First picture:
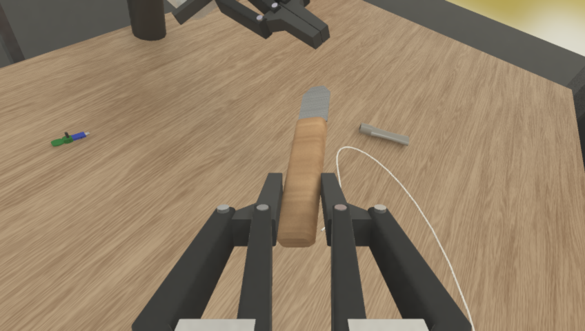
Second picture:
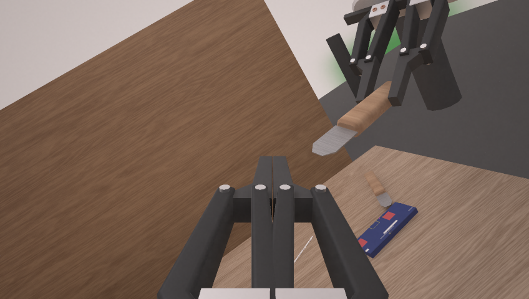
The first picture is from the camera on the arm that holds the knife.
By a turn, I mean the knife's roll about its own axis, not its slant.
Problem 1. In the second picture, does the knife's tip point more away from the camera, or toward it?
Toward
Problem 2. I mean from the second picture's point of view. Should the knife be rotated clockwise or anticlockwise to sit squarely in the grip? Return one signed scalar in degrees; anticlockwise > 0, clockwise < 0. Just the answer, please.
16
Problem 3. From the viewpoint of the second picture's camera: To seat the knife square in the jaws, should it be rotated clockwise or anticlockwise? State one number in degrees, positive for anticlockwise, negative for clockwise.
16
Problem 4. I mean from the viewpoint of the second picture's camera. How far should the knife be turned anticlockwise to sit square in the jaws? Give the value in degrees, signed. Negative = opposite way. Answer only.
16
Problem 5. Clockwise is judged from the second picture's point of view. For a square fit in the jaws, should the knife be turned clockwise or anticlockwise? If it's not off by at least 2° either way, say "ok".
Anticlockwise
